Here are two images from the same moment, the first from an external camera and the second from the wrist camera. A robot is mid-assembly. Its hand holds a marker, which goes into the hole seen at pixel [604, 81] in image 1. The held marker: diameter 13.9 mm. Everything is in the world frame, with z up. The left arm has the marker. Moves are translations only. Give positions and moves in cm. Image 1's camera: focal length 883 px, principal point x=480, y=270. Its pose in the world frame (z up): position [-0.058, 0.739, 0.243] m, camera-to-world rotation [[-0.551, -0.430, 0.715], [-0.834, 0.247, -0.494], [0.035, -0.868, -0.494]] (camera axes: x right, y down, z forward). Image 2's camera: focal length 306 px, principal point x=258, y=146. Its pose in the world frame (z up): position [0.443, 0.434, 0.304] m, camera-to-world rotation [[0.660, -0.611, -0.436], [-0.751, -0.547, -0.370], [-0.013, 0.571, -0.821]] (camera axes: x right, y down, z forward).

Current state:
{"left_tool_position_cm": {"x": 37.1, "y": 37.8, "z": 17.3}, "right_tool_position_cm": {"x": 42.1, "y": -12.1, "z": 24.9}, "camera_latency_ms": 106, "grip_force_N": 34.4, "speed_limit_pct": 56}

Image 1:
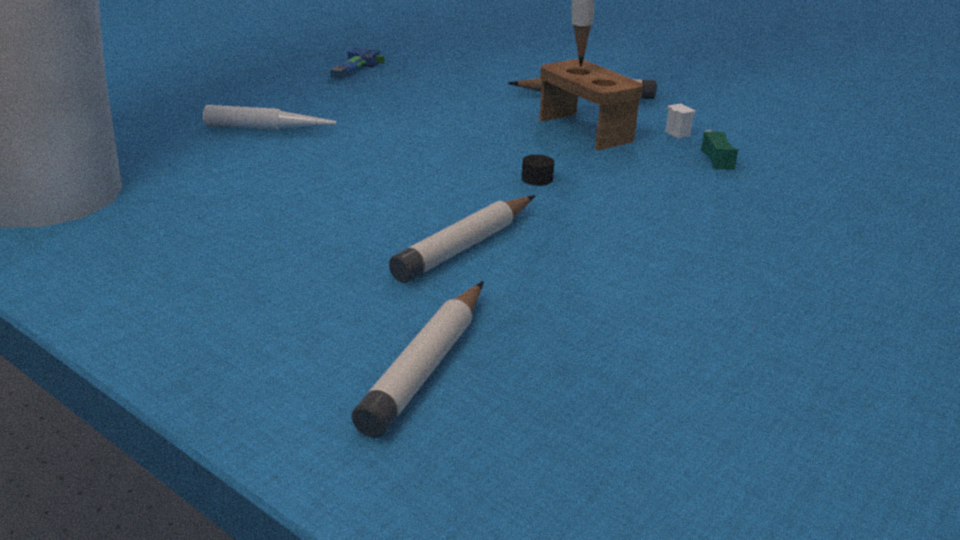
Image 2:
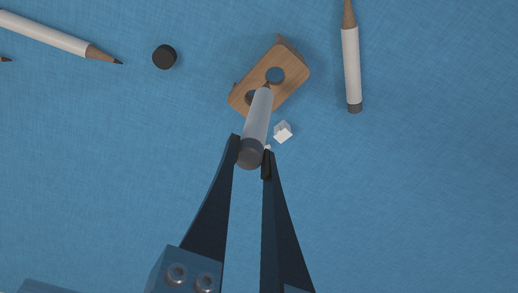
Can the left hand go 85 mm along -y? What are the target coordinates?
{"x": 37.1, "y": 29.3, "z": 17.3}
